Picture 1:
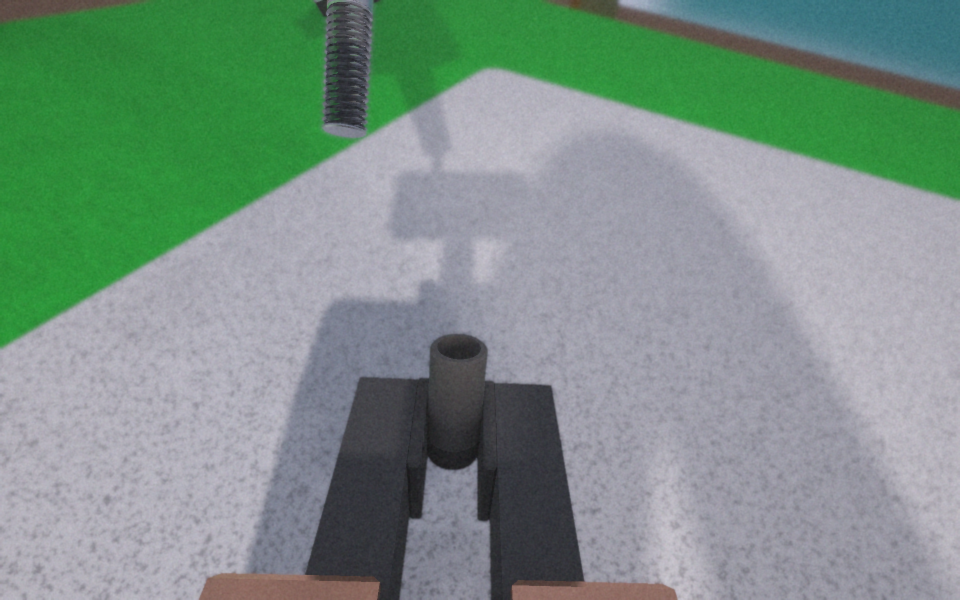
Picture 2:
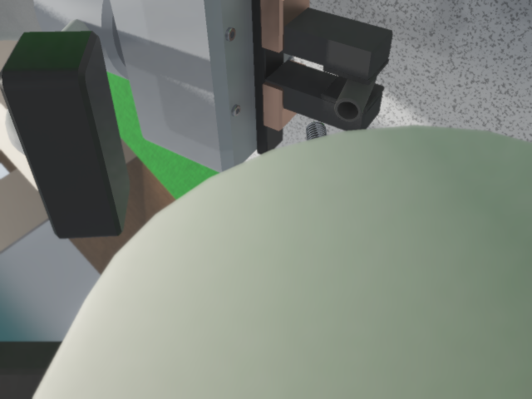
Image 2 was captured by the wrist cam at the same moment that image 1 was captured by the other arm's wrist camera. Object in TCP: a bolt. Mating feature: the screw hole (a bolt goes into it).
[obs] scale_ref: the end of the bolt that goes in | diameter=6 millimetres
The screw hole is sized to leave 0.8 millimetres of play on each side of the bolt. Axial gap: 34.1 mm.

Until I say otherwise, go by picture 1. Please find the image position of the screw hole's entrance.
(459, 347)
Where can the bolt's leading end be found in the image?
(344, 132)
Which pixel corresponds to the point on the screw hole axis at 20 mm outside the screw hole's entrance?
(465, 236)
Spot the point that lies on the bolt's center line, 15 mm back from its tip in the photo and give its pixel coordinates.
(350, 15)
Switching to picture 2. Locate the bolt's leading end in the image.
(315, 128)
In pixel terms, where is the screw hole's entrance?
(347, 110)
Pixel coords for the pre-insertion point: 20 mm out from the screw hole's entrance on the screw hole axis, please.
(331, 145)
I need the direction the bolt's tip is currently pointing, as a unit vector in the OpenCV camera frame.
[-0.01, -0.73, 0.68]
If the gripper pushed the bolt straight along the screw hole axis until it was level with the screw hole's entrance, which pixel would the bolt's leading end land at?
(347, 67)
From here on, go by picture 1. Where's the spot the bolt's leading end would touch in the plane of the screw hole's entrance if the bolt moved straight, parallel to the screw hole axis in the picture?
(356, 347)
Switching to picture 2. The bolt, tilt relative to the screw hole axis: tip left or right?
Left
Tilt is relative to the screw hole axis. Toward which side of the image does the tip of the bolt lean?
Left
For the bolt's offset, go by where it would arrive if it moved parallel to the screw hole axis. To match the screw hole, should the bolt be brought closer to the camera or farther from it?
Farther
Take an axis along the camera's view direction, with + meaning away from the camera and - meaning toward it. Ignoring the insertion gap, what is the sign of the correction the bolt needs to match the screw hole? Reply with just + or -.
+
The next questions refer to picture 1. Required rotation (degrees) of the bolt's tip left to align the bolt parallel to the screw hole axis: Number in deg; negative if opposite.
-3
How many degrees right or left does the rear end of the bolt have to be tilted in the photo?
3° left.
